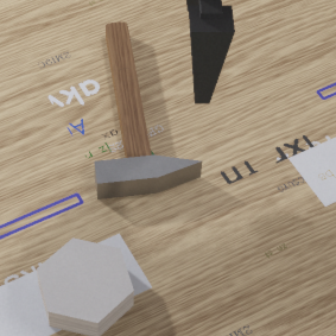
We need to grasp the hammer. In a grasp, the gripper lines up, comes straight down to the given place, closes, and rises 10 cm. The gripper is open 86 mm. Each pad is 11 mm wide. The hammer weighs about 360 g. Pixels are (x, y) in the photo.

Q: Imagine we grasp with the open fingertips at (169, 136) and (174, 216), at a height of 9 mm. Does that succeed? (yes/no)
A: yes
